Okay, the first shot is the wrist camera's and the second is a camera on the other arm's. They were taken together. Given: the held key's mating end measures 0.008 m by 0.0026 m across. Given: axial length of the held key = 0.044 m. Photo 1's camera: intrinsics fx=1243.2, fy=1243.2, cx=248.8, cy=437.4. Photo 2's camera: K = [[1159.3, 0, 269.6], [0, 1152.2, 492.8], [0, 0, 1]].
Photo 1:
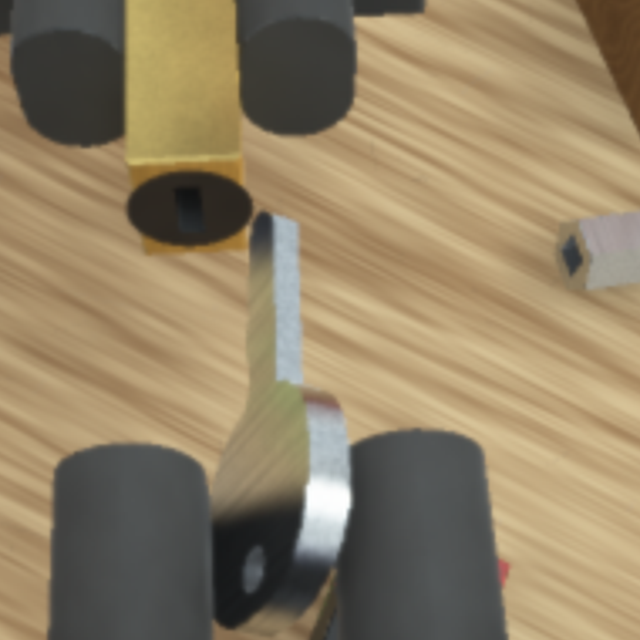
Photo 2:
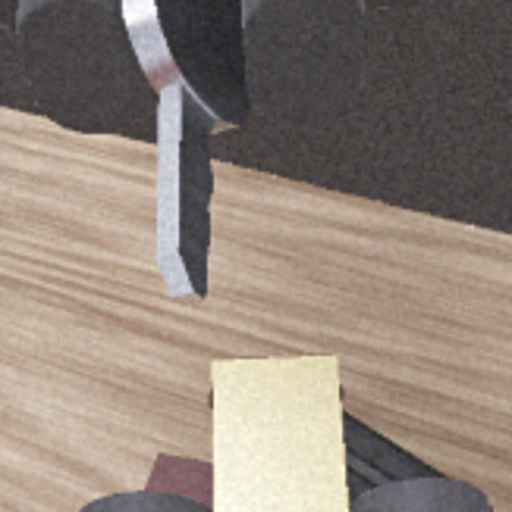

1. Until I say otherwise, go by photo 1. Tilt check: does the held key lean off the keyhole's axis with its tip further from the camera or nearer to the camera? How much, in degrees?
Further, 7 deg

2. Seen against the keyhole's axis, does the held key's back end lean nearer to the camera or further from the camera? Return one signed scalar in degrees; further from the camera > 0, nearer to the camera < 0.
-7

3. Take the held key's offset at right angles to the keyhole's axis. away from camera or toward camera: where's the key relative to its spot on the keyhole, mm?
toward camera, 8 mm

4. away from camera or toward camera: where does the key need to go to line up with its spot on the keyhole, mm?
away from camera, 8 mm

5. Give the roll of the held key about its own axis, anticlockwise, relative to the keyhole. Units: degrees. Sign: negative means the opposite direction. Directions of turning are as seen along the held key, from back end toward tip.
-27

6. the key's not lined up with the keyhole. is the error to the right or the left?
to the right

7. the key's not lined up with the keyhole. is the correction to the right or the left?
to the left

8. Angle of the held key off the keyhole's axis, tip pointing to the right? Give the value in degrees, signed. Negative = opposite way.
+2

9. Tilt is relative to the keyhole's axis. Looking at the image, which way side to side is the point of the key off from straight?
Right

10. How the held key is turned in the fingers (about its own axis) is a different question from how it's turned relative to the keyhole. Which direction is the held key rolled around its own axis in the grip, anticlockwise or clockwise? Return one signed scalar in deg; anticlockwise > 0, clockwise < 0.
-27
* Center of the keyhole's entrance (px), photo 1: (189, 210)
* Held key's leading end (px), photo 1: (267, 220)
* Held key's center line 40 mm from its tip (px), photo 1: (272, 578)
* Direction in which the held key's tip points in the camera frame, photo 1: [0.00, -0.85, 0.53]
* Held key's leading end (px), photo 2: (188, 299)
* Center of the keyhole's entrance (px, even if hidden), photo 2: (276, 399)
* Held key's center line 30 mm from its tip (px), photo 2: (191, 53)
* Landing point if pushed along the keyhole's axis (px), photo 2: (189, 363)
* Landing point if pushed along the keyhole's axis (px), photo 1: (263, 161)

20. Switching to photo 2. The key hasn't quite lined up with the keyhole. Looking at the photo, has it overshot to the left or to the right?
It has overshot to the left.

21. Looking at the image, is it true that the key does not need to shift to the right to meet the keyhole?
No

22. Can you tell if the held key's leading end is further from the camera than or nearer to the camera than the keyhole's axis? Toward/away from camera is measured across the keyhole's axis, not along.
Nearer

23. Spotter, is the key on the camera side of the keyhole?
Yes
